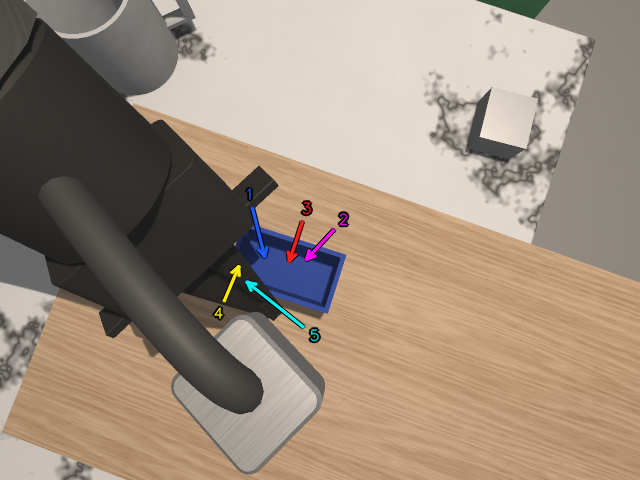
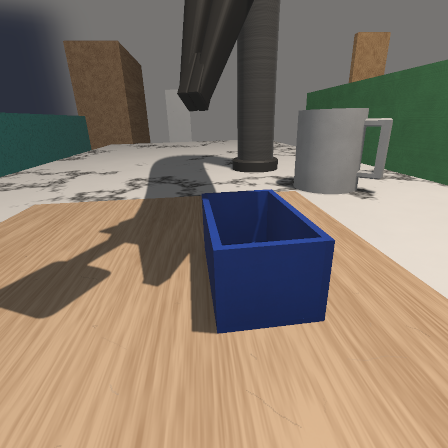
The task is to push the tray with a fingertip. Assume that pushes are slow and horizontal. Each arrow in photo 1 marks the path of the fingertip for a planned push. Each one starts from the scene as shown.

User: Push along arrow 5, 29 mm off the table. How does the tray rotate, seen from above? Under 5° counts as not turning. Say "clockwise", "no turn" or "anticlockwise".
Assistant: clockwise

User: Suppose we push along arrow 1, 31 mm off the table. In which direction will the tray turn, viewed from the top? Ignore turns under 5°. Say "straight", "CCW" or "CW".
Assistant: CCW

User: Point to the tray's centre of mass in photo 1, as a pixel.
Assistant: [287, 267]

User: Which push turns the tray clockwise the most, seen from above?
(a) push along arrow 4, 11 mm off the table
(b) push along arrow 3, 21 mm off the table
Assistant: (a)
